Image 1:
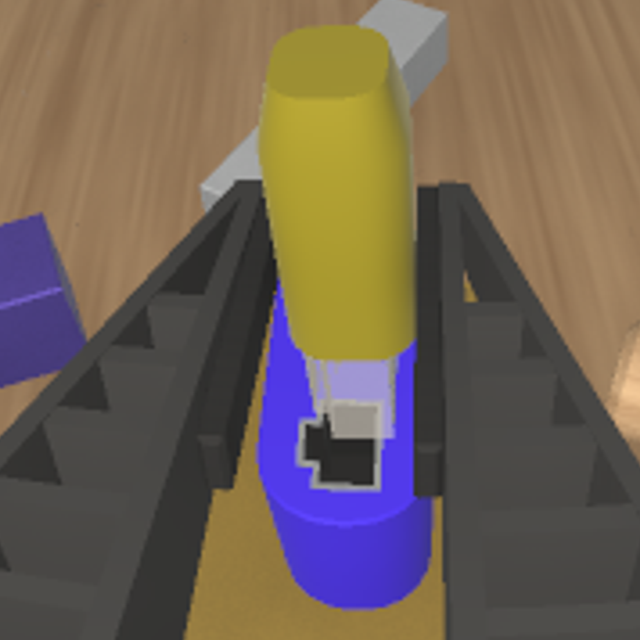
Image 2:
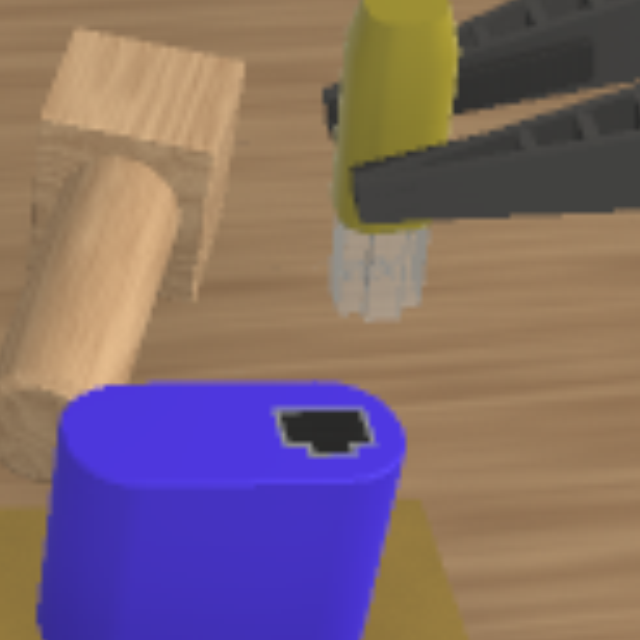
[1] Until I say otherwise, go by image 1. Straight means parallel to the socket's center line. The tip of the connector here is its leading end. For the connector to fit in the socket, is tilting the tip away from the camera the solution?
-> Yes
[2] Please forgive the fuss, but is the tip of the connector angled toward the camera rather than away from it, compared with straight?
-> Yes
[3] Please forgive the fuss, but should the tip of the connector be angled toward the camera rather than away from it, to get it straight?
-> No
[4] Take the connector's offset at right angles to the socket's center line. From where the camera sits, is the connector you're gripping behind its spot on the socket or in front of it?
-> In front
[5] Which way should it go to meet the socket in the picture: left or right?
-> Left
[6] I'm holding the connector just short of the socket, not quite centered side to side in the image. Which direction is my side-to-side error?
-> Rightward.
